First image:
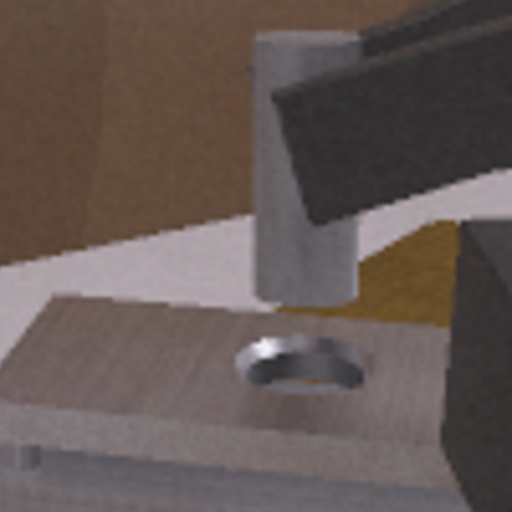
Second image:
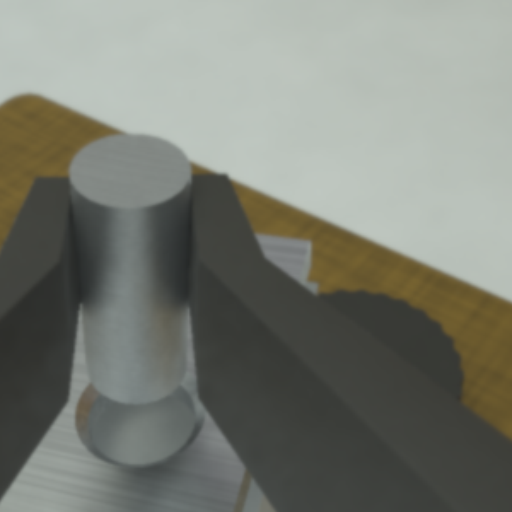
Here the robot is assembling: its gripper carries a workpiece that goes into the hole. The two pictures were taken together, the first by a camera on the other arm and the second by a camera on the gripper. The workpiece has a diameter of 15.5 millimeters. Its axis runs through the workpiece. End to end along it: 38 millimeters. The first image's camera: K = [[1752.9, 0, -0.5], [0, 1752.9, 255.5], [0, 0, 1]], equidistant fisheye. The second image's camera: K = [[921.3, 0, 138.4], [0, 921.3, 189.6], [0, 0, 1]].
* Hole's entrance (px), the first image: [306, 364]
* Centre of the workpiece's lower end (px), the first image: [305, 292]
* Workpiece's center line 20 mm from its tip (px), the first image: [306, 158]
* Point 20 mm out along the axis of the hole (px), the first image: [310, 237]
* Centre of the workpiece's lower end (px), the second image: [136, 363]
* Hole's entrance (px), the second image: [140, 410]
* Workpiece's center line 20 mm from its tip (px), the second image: [133, 268]
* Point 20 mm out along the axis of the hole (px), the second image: [123, 325]
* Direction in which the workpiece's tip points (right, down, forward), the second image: [0.02, 0.78, 0.63]
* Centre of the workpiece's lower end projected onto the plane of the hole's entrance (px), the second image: [145, 408]
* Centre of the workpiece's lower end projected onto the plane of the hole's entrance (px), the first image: [303, 362]
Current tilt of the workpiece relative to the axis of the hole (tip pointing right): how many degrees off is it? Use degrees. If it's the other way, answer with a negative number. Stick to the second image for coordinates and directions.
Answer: -6
